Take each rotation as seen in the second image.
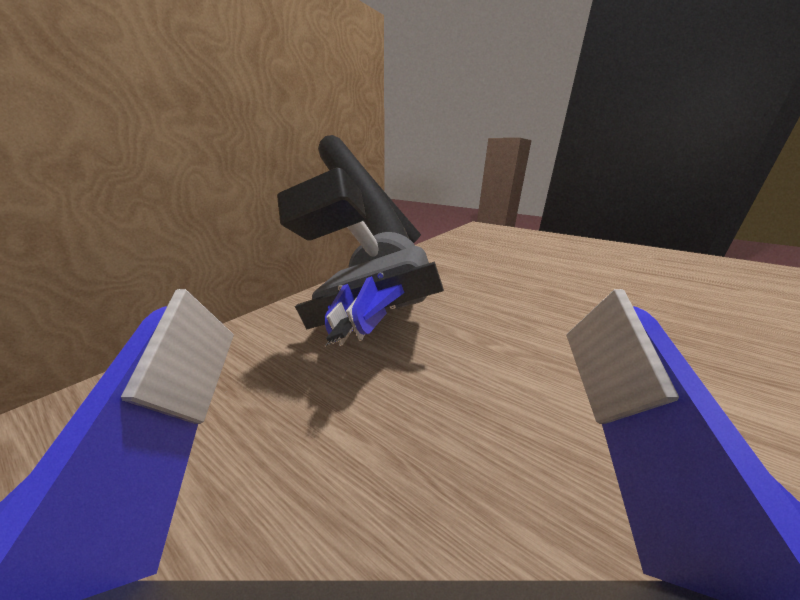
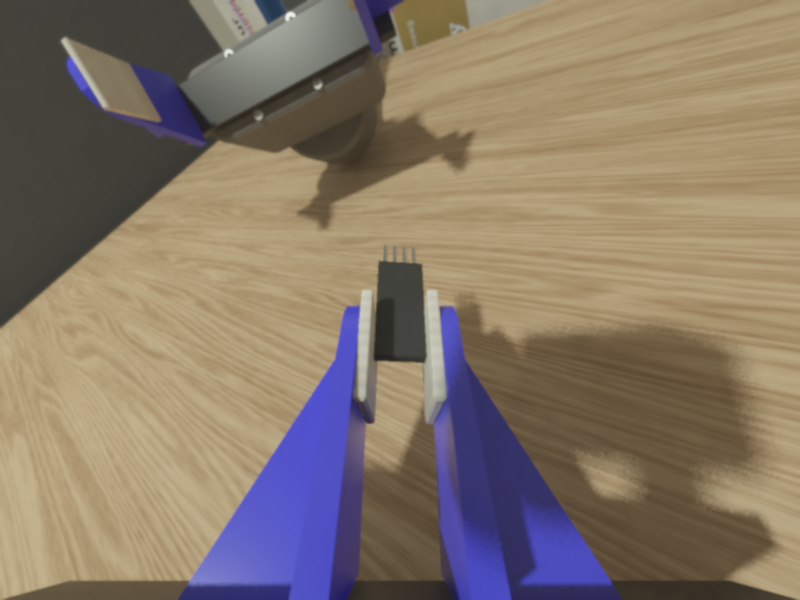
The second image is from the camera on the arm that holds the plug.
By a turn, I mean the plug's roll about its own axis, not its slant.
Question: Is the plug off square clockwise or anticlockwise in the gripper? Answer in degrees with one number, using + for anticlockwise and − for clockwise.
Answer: -6
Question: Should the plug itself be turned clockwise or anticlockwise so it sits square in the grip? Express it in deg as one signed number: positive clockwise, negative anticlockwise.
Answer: -6
